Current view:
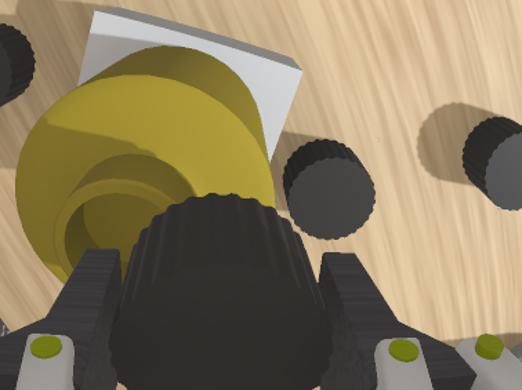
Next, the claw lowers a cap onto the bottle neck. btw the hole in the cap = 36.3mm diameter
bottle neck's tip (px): (122, 249)
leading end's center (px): (218, 275)
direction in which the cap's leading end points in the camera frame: [0.02, -0.45, 0.89]
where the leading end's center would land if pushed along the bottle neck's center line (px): (219, 266)
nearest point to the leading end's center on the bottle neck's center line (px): (119, 258)

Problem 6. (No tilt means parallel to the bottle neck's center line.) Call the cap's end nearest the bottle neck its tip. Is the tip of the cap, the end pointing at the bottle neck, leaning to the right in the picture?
No

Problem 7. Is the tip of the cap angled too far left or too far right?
Too far left

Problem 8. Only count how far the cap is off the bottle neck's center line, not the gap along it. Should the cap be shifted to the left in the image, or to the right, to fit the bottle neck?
It should be shifted to the left.

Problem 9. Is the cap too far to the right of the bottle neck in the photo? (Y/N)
Y

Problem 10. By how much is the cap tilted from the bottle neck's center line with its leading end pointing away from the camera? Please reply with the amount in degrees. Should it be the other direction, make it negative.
1
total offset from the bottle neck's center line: 22.8 mm
